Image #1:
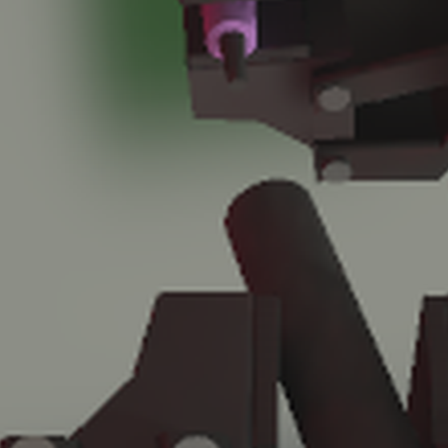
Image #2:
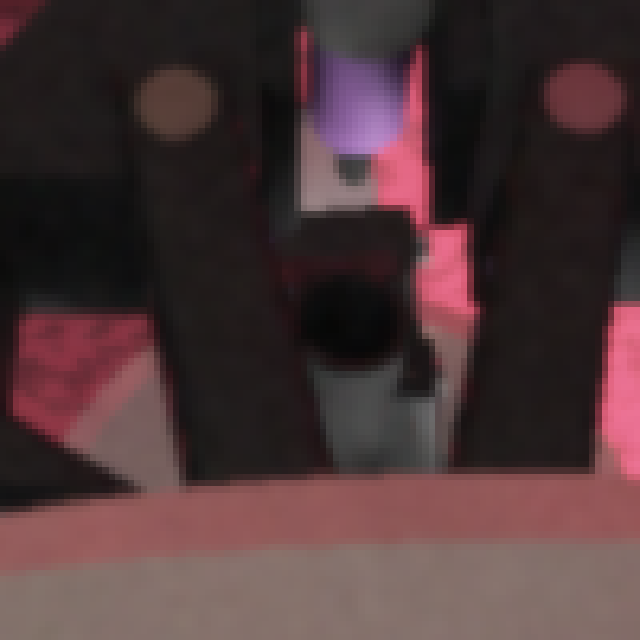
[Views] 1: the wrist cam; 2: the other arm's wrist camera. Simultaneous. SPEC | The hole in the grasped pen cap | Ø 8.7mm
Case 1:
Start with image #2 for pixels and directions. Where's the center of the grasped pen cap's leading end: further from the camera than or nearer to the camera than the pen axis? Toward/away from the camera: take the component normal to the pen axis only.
nearer
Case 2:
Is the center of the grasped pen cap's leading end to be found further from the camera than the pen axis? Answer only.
no
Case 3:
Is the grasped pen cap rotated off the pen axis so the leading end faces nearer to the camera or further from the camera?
further
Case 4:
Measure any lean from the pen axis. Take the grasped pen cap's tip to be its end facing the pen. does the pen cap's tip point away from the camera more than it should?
yes
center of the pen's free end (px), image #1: (237, 86)
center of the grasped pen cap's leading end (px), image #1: (268, 214)
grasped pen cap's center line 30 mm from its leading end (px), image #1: (340, 394)
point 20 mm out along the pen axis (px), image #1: (250, 196)
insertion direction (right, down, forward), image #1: [-0.11, -0.77, 0.62]
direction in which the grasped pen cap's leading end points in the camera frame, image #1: [-0.27, -0.67, 0.69]
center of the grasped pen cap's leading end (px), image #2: (348, 318)
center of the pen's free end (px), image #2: (353, 172)
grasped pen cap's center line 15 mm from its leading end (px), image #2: (325, 407)
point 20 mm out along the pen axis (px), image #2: (345, 282)
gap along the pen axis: 23.1 mm
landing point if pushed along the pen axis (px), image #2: (357, 194)
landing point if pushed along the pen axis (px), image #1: (251, 86)
